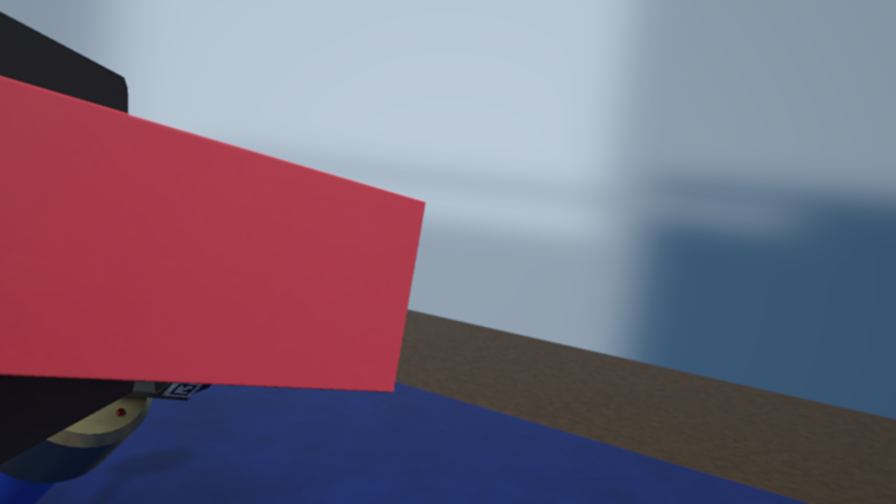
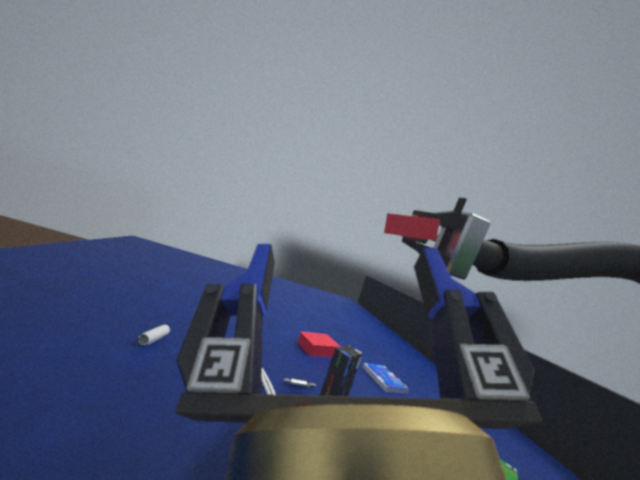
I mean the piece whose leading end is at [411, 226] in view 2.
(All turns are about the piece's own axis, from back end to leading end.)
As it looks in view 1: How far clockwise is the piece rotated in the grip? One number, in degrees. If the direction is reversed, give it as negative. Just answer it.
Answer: 12
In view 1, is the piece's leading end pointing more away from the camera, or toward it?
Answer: away
